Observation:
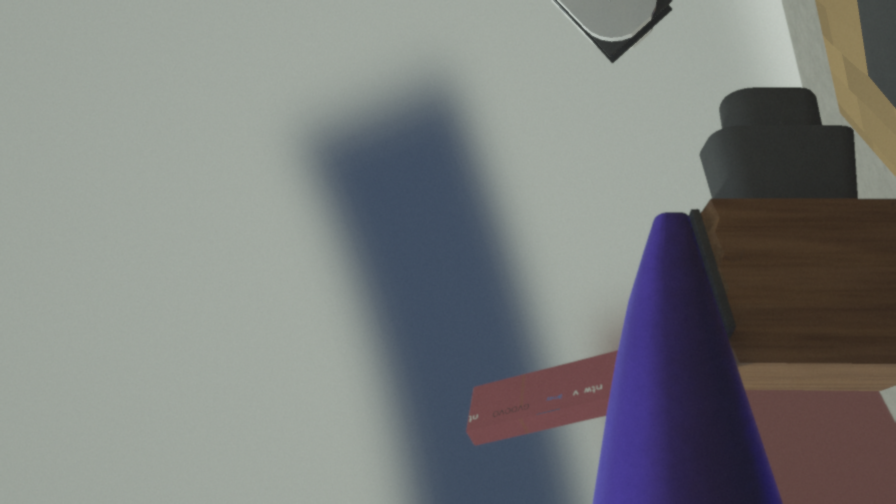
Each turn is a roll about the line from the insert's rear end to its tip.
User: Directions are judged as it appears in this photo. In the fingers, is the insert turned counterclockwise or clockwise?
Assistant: counterclockwise

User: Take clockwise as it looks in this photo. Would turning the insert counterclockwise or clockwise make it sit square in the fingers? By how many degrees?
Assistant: clockwise, 2°

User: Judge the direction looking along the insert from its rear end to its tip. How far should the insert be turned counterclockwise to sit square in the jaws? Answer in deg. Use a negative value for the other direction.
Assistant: -2

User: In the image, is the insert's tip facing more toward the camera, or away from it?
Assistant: away
